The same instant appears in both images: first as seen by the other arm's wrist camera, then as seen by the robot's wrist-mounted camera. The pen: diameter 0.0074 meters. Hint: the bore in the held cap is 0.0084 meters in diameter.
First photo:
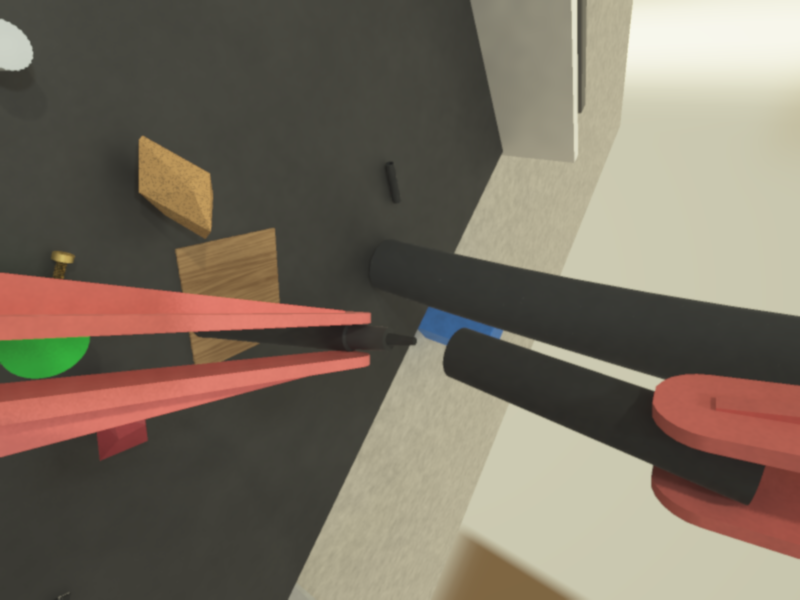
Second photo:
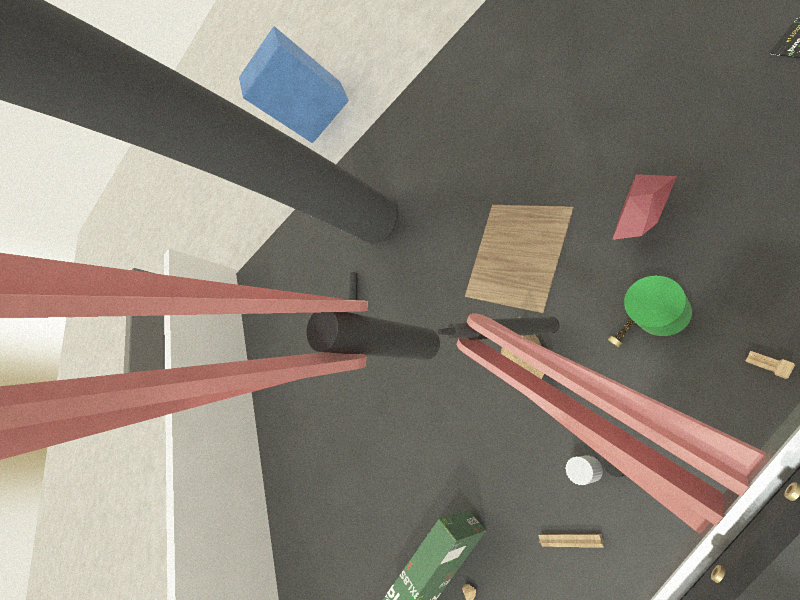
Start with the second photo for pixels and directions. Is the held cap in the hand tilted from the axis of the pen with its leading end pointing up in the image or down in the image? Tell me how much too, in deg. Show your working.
Leading end at (426, 344)
50 mm back along its center line: (333, 331)
If it were straight, that would be at (308, 354)
The difference has a component of 21.0 px up in the image
At about 3.47 px/mm, that's 21.0 / 3.47 = 6.1 mm
Its rear end leans asin(6.1 / 50) = 7° that way, so its leading end points down in the image
Final answer: Down, 7°
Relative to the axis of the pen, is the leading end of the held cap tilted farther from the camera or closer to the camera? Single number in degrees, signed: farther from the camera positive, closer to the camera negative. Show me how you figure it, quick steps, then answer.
If it were straight, the held cap would be seen about 45° from end-on
It's seen about 32° from end-on
Its rear end leans 45 - 32 = 13° closer to the camera, so its leading end points farther from the camera
Final answer: +13
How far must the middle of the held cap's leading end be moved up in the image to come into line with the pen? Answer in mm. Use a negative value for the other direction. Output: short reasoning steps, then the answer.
Leading end at (426, 344), pen at (439, 331)
Gap along the axis ≈ 15.9 mm
Pushed straight on, it lands at (454, 341)
Its miss has a component of 10.8 px down in the image
Scale that way ≈ 2.44 px/mm
Offset = 10.8 / 2.44 = 4.4 mm
Final answer: +4.4
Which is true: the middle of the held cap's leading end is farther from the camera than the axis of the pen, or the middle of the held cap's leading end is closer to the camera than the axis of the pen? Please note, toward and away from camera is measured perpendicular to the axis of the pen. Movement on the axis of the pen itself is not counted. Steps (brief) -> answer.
The second photo: leading end at (426, 344), pen at (439, 331)
The first photo: leading end at (456, 351), pen at (415, 341)
Let g be the gap along the axis, d the offset away from the second photo's camera, and s the offset downward in the second photo
s ≈ 4.4 mm
In the second photo it looks 5.3 mm out along the axis: 0.68 g + 0.73 d - 0.01 s = 5.3
In the first photo it looks 1.7 mm across the axis (down is positive): -0.67 d - 0.74 s = 1.7
Solving: g = 15.8 mm, d = -7.4 mm
Final answer: Closer
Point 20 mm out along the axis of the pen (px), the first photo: (486, 346)
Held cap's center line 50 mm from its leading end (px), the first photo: (721, 453)
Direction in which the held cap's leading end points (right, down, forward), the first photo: [-0.76, -0.25, 0.60]
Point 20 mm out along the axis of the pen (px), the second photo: (404, 334)
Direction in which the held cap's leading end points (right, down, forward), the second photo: [0.57, 0.16, 0.80]
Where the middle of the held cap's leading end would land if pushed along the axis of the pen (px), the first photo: (398, 346)
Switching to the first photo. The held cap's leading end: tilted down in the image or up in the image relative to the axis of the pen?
Up
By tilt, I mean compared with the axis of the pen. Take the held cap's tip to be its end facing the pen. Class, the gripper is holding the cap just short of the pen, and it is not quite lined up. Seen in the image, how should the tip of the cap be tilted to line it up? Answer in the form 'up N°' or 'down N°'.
down 14°
